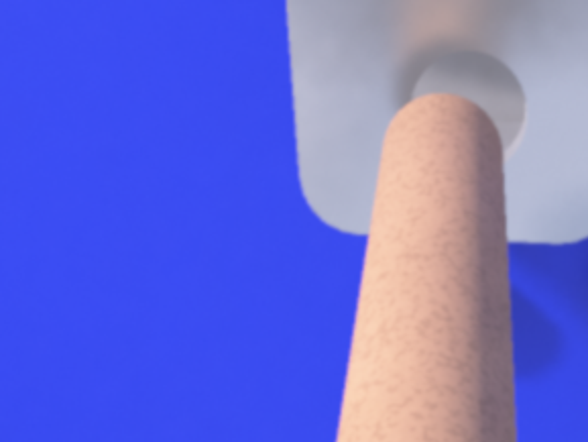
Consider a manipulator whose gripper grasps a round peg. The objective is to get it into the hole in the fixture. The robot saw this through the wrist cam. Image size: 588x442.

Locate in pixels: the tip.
(443, 156)
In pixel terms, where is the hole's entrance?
(468, 116)
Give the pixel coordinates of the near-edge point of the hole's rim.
(471, 50)
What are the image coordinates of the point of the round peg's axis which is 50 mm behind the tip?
(434, 326)
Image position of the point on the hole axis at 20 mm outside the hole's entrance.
(467, 158)
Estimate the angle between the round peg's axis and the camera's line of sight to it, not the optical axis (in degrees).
23 degrees
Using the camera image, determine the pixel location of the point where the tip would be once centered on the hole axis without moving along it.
(467, 147)
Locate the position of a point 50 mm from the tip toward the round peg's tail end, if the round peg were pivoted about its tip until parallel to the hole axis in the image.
(432, 303)
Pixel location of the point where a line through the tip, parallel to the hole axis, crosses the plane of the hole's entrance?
(445, 125)
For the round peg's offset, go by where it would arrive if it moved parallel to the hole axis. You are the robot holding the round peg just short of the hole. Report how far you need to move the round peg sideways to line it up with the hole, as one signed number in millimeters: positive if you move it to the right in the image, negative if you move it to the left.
+3.9 mm
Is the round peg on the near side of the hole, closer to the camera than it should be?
No
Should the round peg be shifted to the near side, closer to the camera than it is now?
Yes
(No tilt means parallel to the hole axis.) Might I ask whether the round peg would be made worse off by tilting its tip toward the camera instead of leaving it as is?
Yes
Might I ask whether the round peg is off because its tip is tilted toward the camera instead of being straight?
Yes
